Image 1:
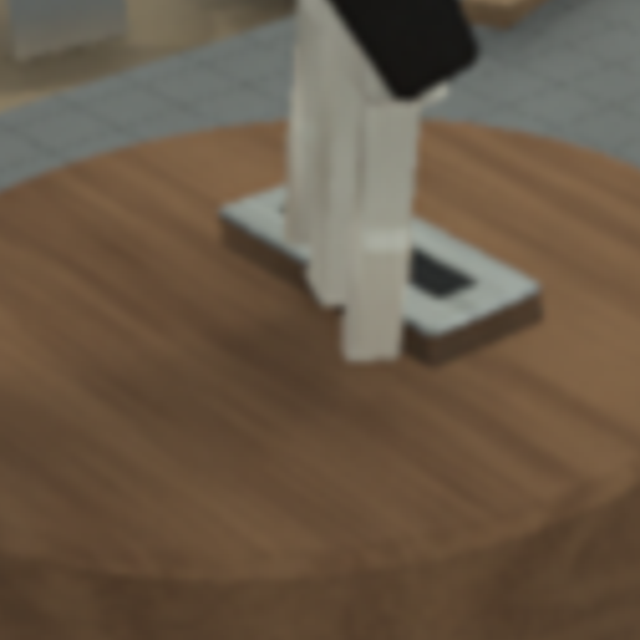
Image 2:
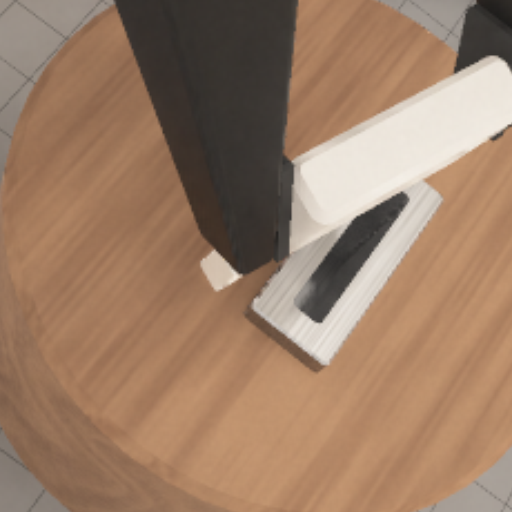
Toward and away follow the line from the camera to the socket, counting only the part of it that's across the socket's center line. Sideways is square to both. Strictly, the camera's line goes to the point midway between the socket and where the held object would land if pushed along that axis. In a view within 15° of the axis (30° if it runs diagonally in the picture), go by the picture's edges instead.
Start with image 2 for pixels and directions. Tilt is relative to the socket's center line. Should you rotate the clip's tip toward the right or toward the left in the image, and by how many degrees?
Toward the right, 5.6°
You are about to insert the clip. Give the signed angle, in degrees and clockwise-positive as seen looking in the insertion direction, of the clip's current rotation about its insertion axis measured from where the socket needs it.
+20.8°
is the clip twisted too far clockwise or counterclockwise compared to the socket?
clockwise
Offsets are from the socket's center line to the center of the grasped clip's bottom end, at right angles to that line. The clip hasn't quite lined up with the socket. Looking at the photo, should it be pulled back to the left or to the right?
It should be pulled back to the right.
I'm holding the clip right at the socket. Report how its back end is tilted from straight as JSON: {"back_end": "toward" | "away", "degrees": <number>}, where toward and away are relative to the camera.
{"back_end": "toward", "degrees": 5.7}
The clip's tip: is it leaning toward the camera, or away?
away
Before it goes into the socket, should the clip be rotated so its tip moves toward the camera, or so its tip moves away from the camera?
It should be rotated so its tip moves toward the camera.
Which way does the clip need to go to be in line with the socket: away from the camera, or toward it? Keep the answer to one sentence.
It needs to go away from the camera.
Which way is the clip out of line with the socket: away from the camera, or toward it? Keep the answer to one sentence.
It is out of line toward the camera.
